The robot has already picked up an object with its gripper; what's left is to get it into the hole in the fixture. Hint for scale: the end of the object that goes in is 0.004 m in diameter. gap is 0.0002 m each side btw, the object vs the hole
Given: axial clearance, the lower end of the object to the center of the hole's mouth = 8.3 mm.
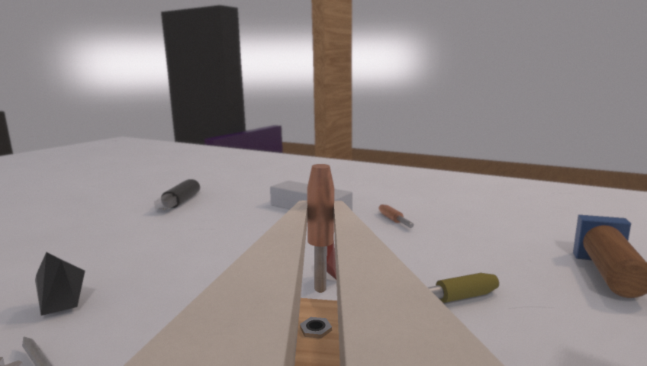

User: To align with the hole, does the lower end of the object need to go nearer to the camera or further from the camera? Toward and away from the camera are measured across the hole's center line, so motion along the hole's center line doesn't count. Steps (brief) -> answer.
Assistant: Tip at [320, 290], hole at [315, 325]
Gap along the axis ≈ 8.3 mm
Pushed straight in, it lands at [321, 312]
Its miss has a component of 12.5 px further from the camera
Scale that way ≈ 1.69 px/mm
Offset = 12.5 / 1.69 = 7.4 mm
Answer: nearer
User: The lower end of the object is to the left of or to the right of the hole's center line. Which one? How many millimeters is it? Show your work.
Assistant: Tip at [320, 290], hole at [315, 325]
Gap along the axis ≈ 8.3 mm
Pushed straight in, it lands at [321, 312]
Its miss has a component of 5.5 px to the right
Scale that way ≈ 3.02 px/mm
Offset = 5.5 / 3.02 = 1.8 mm
Answer: right, 1.8 mm
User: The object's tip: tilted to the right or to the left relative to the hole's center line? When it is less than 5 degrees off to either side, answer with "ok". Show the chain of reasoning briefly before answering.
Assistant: Tip at [320, 290]
30 mm back along its center line: [320, 206]
If it were straight, that would be at [318, 205]
The difference has a component of 2.1 px to the right
At about 3.16 px/mm, that's 2.1 / 3.16 = 0.7 mm
Its top leans asin(0.7 / 30) = 1° that way, so its tip points to the left
Answer: ok
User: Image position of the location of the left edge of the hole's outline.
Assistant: [308, 325]
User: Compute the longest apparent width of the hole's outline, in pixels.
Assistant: 14 px
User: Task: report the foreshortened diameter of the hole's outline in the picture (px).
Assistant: 8 px
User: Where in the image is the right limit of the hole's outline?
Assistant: [322, 325]
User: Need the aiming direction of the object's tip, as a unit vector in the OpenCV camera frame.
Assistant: [0.00, 0.96, 0.29]
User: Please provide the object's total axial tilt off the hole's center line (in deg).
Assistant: 2 degrees
